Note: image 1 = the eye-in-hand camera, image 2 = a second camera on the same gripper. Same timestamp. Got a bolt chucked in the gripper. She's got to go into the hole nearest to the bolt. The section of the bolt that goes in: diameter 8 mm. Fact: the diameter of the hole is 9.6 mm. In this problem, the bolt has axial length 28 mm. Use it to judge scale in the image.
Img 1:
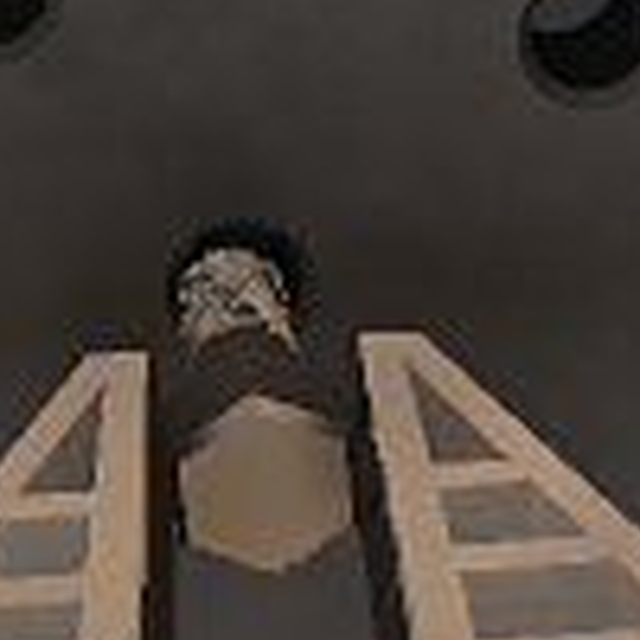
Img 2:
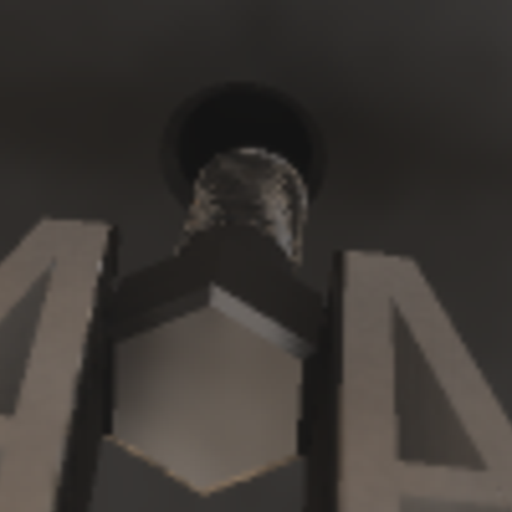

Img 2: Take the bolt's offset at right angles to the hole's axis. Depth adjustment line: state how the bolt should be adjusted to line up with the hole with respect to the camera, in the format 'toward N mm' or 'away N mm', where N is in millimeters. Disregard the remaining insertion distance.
toward 1.3 mm

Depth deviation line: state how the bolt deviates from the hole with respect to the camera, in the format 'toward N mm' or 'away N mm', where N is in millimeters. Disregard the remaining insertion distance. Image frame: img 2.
away 1.3 mm

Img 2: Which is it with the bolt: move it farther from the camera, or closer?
Move it closer to the camera, 1.3 mm.

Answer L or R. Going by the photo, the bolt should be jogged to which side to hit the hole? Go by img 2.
L

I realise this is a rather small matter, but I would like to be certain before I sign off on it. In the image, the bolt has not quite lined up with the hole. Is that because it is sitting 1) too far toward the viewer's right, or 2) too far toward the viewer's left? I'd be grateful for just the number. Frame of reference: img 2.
1

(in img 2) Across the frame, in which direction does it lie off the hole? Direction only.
right

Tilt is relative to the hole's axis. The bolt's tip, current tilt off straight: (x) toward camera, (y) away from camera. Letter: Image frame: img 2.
y
